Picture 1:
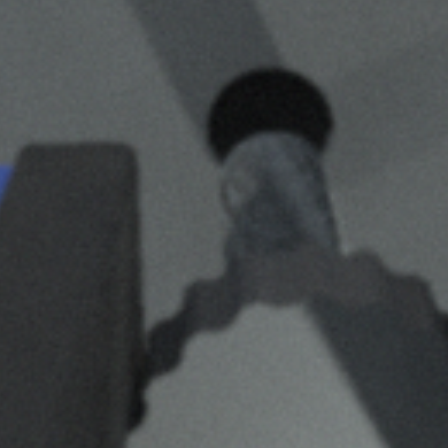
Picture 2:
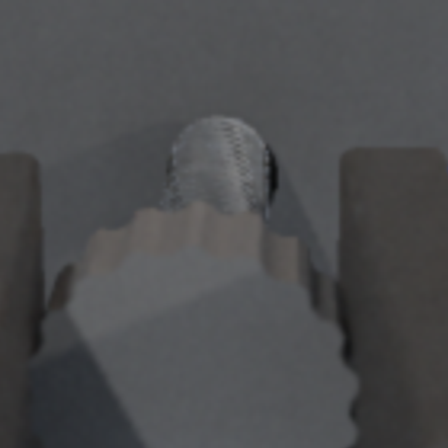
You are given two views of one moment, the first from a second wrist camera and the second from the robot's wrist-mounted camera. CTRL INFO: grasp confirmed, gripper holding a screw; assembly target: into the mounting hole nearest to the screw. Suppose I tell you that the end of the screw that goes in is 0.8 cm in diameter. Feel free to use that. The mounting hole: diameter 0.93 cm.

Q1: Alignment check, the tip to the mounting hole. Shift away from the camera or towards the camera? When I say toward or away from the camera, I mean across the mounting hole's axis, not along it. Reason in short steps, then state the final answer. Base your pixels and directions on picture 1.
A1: Picture 1: tip at (274, 182), mounting hole at (269, 127)
Picture 2: tip at (219, 160), mounting hole at (222, 177)
Let g be the gap along the axis, d the offset away from picture 1's camera, and s the offset to the right in picture 1
s ≈ -0.3 mm
In picture 1 it looks 3.8 mm out along the axis: 0.36 g + 0.93 d = 3.8
In picture 2 it looks -1.3 mm out along the axis: 0.38 g - 0.9 d + 0.21 s = -1.3
Solving: g = 3.4 mm, d = 2.8 mm
Final answer: Towards
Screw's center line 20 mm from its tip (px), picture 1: (292, 311)
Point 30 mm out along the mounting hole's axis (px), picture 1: (298, 319)
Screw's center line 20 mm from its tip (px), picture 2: (206, 269)
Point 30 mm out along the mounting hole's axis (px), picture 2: (202, 354)
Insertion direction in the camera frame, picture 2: [0.06, -0.23, 0.97]
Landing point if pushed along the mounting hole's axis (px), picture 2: (221, 145)
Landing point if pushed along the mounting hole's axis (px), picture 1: (271, 164)
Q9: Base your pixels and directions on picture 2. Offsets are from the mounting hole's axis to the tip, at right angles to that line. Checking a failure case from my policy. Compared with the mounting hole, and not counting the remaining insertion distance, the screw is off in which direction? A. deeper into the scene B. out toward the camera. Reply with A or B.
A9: B
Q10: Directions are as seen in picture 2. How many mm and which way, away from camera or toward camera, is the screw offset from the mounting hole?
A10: 2.8 mm toward the camera.
